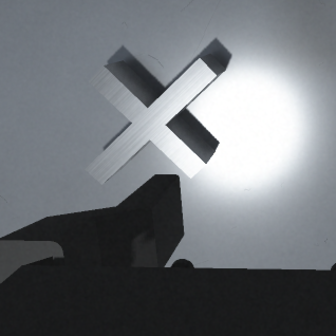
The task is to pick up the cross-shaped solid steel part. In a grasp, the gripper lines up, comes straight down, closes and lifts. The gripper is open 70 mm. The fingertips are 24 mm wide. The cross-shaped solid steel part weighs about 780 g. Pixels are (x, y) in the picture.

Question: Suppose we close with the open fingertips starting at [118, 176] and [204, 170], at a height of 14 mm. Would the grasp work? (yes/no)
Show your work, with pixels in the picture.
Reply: Way in: a finger hits the cross-shaped solid steel part at [206, 164].
Answer: no
